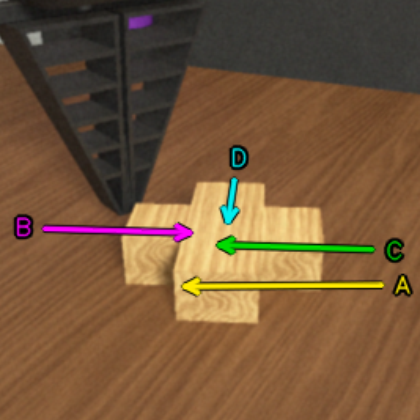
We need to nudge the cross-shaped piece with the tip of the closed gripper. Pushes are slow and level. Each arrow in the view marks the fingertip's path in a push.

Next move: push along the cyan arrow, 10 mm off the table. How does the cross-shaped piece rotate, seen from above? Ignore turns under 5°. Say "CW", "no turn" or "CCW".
no turn
